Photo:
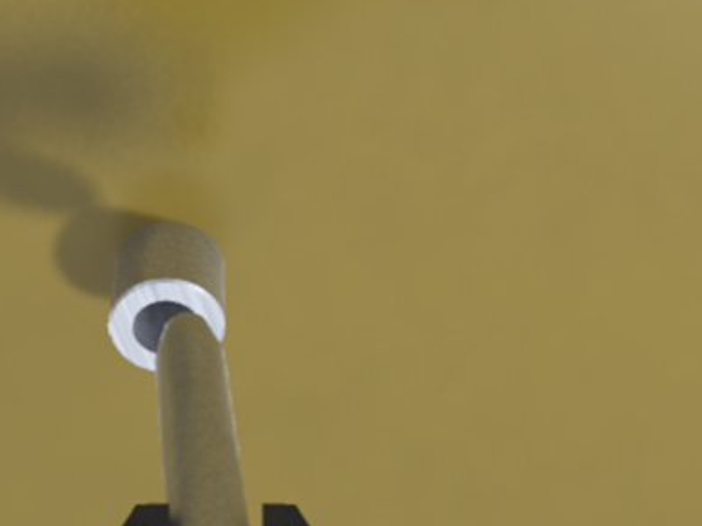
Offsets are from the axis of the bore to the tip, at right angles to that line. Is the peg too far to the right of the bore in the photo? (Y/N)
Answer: Y

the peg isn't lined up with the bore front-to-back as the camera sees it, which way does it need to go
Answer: back, away from the camera

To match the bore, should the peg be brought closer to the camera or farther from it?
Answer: Farther

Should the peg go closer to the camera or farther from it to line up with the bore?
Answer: Farther

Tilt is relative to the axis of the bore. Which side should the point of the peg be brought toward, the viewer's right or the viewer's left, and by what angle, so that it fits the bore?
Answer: The viewer's right, 5°

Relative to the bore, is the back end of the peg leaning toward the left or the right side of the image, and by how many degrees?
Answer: Toward the right side, 5 degrees

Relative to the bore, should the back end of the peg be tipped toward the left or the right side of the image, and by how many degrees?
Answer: Toward the left side, 5 degrees
